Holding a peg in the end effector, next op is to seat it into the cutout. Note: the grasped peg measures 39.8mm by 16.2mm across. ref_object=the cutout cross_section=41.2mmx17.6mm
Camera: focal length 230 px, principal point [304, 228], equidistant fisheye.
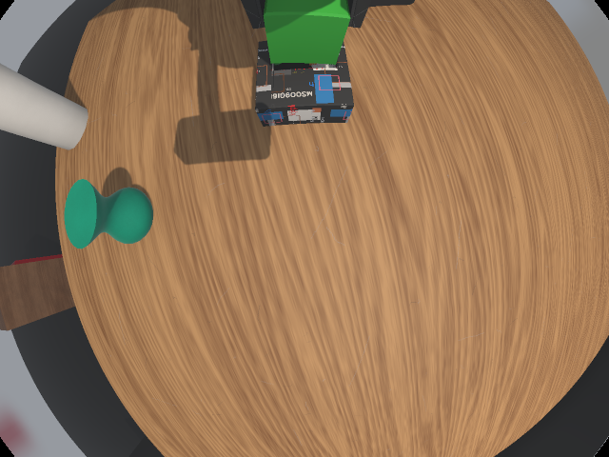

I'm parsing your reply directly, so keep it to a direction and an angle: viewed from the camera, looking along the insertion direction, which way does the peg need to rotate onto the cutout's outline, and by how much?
counterclockwise 2°

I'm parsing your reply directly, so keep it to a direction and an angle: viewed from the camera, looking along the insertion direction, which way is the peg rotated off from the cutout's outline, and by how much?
clockwise 2°

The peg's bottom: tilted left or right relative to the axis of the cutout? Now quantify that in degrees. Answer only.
3 deg left

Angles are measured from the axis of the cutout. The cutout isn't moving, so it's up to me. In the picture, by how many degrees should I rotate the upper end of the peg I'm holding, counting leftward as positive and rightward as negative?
3°

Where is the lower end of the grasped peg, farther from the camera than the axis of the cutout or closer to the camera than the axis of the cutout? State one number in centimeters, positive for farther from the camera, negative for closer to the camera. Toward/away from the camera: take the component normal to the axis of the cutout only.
+0.13

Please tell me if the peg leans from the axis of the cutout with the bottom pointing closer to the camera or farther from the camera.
farther

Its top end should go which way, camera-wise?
Away from the camera.

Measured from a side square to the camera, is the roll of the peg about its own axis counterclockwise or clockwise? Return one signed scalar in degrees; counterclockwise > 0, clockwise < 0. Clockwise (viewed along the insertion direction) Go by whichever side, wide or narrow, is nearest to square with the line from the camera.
+3
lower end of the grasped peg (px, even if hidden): [303, 54]
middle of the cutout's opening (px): [303, 57]
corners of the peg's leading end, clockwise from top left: [274, 46], [332, 48], [333, 64], [273, 62]
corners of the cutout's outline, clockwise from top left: [271, 50], [334, 48], [337, 67], [270, 69]
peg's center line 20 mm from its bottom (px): [304, 35]
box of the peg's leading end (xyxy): [273, 46, 333, 64]
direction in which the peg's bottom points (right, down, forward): [-0.04, -0.11, 0.99]
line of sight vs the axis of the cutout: 41 deg
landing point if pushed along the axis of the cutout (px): [303, 56]
